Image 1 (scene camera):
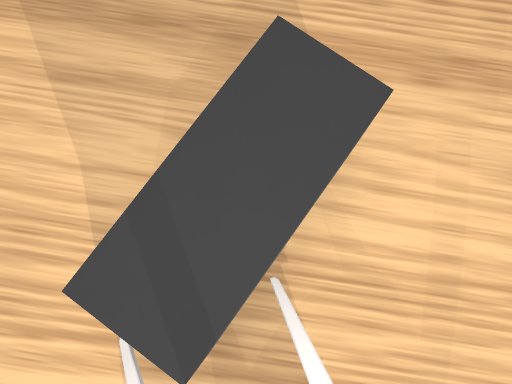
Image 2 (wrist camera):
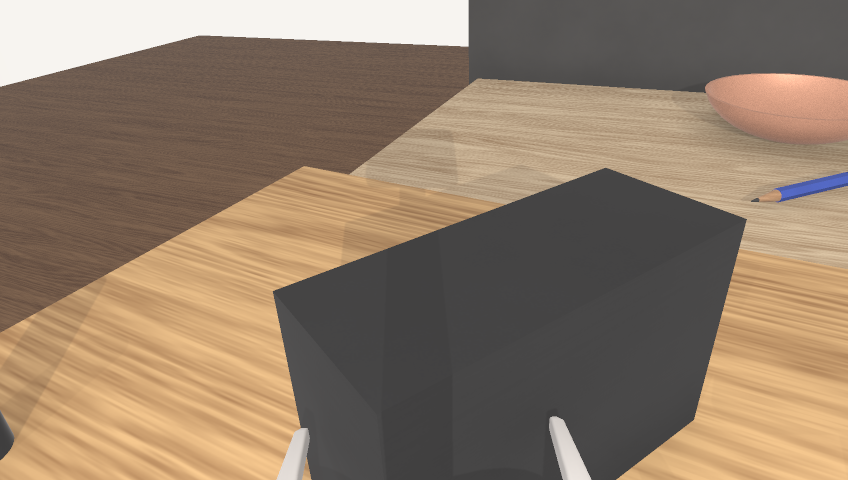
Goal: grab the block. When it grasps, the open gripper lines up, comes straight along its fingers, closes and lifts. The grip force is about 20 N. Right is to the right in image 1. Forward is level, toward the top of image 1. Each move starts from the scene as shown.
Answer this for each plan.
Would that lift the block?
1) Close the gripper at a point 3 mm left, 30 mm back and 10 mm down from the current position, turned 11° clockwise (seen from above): No.
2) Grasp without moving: No.
